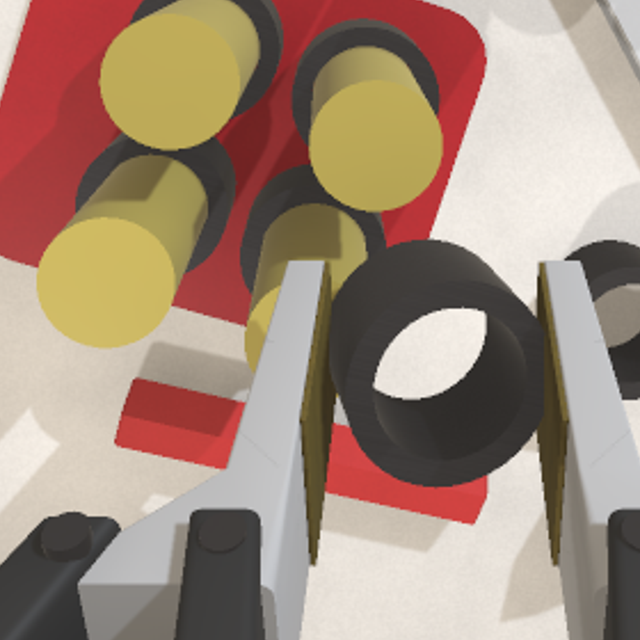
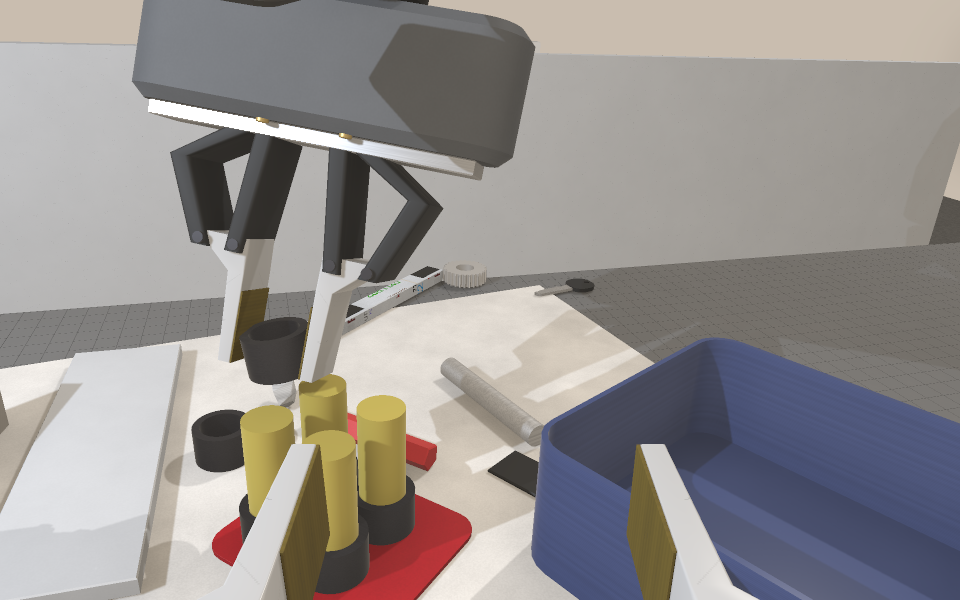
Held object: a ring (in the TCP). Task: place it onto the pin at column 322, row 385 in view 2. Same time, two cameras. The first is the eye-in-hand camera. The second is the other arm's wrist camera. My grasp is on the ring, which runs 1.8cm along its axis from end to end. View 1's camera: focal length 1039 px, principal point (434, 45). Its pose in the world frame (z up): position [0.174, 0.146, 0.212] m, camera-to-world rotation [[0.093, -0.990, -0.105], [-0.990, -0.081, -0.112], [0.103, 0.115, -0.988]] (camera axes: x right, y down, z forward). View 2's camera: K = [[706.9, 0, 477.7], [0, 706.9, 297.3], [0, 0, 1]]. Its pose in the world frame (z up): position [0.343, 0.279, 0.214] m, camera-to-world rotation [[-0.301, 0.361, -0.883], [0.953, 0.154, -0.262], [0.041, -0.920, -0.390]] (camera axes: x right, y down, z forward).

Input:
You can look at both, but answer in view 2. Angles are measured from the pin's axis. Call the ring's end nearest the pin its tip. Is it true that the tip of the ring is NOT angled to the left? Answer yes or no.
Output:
yes

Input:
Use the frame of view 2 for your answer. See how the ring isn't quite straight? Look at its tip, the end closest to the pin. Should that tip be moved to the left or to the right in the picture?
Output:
Left

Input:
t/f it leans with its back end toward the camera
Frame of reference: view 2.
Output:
false

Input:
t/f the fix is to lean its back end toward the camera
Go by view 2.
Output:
true
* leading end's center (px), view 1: (418, 331)
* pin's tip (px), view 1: (310, 341)
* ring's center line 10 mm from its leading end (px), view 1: (436, 359)
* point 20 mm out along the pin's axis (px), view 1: (308, 401)
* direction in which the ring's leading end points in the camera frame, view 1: [-0.25, -0.12, 0.96]
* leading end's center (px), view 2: (283, 369)
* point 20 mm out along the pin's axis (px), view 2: (320, 342)
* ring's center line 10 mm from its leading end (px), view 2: (278, 347)
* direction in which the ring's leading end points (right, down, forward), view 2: [0.11, 0.93, 0.35]
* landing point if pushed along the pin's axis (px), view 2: (284, 384)
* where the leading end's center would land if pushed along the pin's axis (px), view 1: (414, 313)

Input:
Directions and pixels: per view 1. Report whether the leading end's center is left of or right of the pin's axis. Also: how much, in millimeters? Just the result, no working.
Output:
15.9 mm right

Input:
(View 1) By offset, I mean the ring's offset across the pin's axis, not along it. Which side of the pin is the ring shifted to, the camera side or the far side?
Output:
The camera side, 2.5 mm.
